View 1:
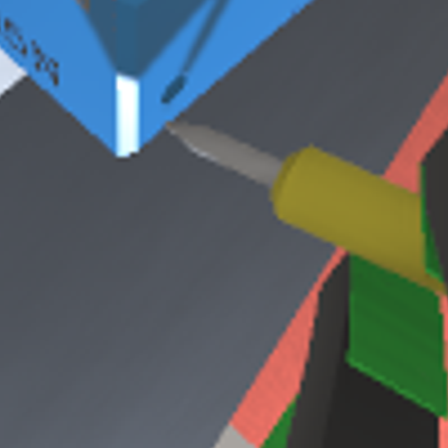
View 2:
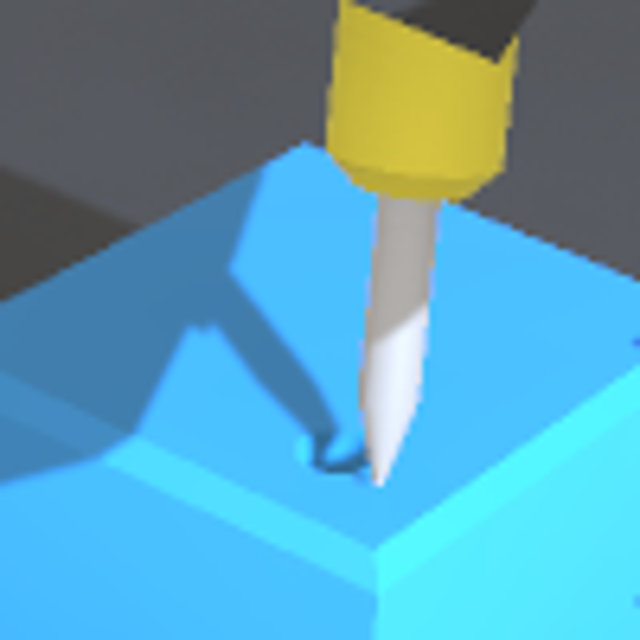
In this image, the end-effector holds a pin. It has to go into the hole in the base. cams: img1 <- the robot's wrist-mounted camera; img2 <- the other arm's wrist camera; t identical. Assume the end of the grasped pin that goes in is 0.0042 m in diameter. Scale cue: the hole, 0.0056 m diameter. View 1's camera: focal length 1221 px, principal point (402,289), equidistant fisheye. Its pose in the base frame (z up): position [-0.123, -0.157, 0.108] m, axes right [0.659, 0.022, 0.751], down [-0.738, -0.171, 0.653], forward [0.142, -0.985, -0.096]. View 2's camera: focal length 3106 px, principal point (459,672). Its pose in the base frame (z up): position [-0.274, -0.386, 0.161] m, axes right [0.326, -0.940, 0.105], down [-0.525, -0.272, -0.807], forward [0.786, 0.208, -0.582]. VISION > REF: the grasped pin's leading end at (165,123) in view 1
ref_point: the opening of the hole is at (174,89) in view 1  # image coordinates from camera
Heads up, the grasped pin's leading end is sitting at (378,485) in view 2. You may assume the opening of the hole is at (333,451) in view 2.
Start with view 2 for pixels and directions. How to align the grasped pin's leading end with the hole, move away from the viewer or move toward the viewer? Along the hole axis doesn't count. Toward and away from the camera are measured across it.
away
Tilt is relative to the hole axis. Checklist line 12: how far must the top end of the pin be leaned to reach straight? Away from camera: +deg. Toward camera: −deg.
-16°
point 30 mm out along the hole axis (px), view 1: (323,218)
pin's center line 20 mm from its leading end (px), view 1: (280,175)
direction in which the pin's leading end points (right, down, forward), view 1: [-0.90, -0.42, 0.13]
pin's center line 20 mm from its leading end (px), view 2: (409,197)
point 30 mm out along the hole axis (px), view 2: (371,56)
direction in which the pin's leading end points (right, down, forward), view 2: [-0.11, 0.94, 0.34]
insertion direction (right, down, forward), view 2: [-0.10, 0.81, 0.58]
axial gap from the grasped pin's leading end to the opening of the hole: 1.0 mm
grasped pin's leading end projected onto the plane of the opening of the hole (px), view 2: (377,498)
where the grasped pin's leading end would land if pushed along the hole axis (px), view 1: (160,119)
